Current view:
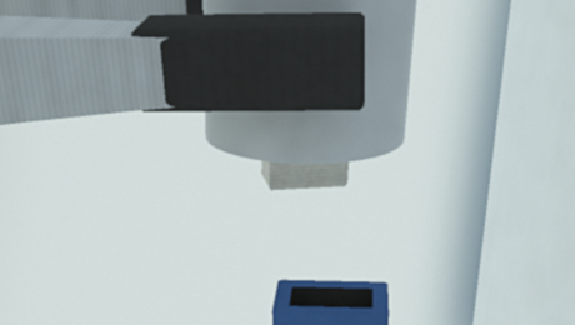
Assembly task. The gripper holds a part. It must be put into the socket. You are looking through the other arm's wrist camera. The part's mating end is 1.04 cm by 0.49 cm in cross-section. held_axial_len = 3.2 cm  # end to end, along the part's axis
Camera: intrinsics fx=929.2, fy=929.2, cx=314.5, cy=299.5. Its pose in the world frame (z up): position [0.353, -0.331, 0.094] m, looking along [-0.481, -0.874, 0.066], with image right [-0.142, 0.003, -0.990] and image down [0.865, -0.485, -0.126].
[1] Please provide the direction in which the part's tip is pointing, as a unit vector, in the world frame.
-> [0.54, -0.84, -0.04]
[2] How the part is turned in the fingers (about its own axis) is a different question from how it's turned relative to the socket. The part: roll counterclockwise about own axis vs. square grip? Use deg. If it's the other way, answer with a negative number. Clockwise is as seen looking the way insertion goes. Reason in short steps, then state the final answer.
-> Across its tip, its midline runs from [267, 183] to [340, 180]
Square in the fingers, that would run from [266, 179] to [341, 184]
So it's rolled about 17° counterclockwise
Final answer: 17
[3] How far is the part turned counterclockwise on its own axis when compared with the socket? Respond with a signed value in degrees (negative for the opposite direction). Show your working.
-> Across its tip, its midline runs from [267, 183] to [340, 180]
Matched to the socket, that would run from [266, 179] to [341, 184]
So it's rolled about 17° counterclockwise
Final answer: 17
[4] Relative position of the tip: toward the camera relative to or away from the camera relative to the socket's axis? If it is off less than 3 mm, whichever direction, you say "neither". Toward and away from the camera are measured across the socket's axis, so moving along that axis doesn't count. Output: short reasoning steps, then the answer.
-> Tip at [304, 182], socket at [331, 297]
Gap along the axis ≈ 16.0 mm
Pushed straight in, it lands at [304, 289]
Its miss has a component of 7.3 px away from the camera
Scale that way ≈ 3.34 px/mm
Offset = 7.3 / 3.34 = 2.2 mm
Final answer: neither
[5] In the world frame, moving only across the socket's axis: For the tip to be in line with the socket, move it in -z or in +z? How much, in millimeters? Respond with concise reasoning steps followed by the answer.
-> Move right ≈ 3.7 mm, along [-0.14, 0.01, -0.99]
Move away from the camera ≈ -2.2 mm, along [-0.83, -0.55, 0.11]
z: 3.7 × -0.99 + -2.2 × 0.11 = -3.9 mm
Final answer: 3.9 mm -z
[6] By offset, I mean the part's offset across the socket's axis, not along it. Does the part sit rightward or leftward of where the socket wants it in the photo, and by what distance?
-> Leftward, 3.7 mm
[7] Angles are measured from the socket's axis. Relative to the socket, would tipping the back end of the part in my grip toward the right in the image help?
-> No
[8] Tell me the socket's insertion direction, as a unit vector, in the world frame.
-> [0.54, -0.84, -0.08]
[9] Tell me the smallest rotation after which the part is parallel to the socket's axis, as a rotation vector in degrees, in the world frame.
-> [2, 1, 0]
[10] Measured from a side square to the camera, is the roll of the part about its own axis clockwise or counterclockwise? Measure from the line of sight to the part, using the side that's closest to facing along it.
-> Counterclockwise
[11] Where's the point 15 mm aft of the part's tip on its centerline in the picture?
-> [308, 68]
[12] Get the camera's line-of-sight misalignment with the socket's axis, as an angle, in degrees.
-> 62
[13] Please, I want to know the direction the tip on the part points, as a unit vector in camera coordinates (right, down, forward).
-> [-0.04, 0.88, 0.47]
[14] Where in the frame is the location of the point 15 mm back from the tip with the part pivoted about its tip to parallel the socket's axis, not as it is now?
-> [303, 67]
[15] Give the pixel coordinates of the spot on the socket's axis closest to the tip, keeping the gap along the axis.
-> [332, 188]
